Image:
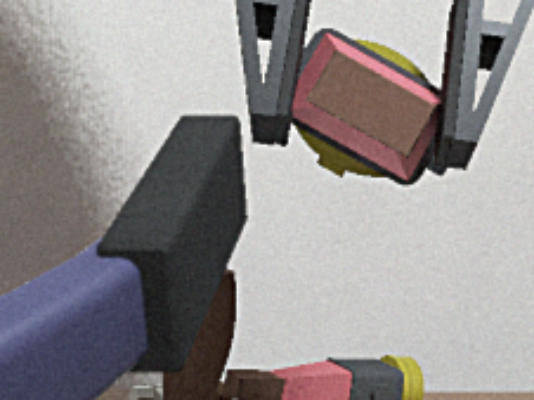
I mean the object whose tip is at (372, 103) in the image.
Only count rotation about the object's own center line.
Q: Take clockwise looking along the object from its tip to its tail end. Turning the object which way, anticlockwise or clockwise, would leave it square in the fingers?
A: Anticlockwise

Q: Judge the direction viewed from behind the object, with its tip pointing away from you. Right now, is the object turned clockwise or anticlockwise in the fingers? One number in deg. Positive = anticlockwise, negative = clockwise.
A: 22

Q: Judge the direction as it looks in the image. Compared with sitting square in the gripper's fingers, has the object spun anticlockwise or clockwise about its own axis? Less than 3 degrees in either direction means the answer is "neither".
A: Clockwise

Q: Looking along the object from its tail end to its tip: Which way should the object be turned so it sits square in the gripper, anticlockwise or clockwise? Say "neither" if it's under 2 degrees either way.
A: Clockwise
